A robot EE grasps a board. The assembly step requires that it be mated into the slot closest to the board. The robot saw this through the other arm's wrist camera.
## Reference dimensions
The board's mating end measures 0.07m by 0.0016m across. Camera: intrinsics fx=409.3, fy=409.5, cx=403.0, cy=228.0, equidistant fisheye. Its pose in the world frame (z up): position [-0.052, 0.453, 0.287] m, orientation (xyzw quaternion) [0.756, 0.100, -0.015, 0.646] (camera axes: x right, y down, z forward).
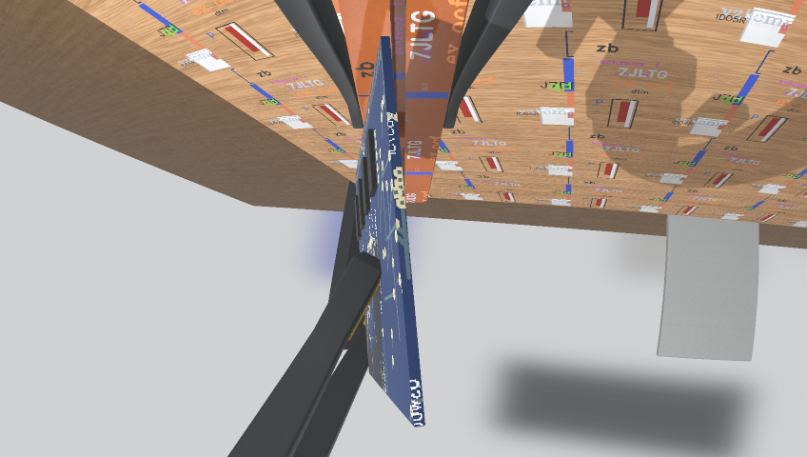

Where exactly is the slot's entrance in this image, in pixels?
[399, 80]
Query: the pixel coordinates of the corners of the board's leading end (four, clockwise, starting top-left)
[379, 40], [388, 40], [360, 174], [355, 175]
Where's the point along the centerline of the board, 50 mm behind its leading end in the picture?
[381, 333]
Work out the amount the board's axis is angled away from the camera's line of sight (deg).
62°
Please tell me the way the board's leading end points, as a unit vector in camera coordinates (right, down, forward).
[-0.09, -0.97, 0.23]
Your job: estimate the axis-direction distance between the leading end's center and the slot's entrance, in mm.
10.4 mm
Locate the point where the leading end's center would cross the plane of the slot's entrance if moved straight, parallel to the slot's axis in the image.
[368, 90]
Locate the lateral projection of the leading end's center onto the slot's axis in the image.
[399, 117]
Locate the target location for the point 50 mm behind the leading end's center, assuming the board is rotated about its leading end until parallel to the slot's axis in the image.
[362, 333]
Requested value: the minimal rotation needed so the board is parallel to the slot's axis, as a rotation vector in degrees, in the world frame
[3, -5, 0]
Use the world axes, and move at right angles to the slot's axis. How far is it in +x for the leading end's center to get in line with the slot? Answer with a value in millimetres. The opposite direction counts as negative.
7.2
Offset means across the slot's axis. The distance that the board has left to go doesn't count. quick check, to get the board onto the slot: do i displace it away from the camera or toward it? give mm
toward the camera, 5.6 mm
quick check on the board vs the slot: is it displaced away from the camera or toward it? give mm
away from the camera, 5.6 mm
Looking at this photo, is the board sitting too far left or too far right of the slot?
It's sitting too far left.
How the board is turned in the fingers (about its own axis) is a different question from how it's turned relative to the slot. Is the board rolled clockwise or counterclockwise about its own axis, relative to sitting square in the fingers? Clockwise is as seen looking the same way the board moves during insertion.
clockwise
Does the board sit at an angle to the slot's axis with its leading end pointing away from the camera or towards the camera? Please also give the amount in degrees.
away, 2°
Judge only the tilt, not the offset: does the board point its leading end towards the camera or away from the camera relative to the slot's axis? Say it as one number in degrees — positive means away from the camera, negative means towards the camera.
2
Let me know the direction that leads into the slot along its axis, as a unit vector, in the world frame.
[-0.15, -0.05, -0.99]
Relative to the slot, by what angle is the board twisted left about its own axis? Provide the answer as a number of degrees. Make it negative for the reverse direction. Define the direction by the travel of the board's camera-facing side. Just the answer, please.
-10
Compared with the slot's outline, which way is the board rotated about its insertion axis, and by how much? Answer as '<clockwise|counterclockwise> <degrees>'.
clockwise 10
